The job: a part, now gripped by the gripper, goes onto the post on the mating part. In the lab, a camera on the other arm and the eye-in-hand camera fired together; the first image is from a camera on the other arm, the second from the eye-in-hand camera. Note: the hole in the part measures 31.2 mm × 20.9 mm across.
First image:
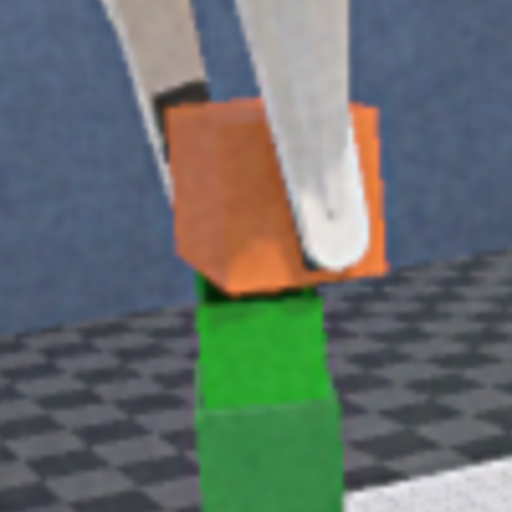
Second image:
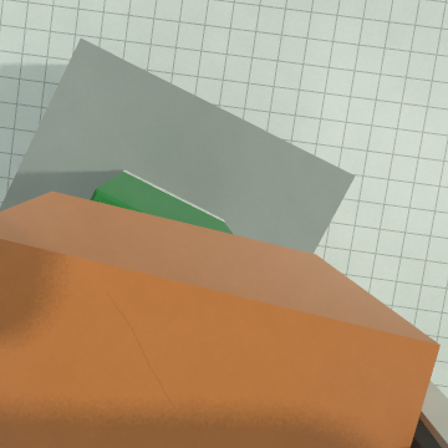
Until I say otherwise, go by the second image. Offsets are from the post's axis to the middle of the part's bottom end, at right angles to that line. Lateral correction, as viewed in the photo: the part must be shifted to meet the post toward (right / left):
Left
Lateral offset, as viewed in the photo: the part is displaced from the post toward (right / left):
Right
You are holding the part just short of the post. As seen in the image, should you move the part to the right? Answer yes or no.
No
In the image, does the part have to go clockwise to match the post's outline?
Yes.
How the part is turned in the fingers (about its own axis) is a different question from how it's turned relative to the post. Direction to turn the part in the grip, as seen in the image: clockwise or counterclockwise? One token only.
counterclockwise
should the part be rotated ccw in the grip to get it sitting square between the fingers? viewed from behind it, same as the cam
yes
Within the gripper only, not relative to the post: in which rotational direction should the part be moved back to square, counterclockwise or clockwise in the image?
Counterclockwise
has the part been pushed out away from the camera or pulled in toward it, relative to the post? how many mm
pulled in toward the camera, 3.1 mm
